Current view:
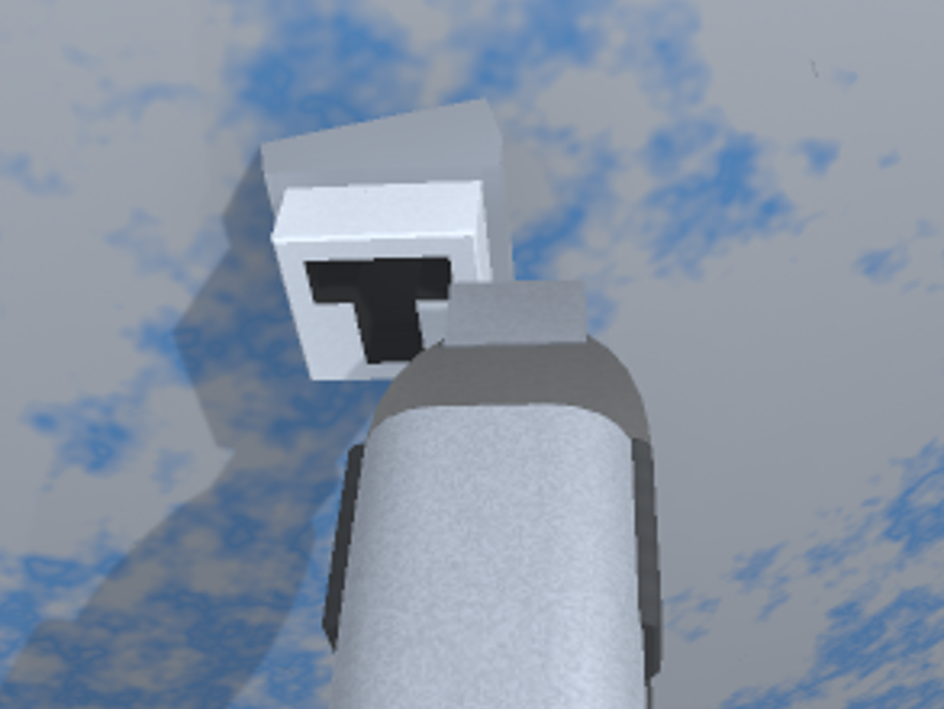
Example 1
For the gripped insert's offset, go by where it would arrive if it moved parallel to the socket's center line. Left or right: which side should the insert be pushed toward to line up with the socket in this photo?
left
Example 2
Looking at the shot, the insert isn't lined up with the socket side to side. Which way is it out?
Right
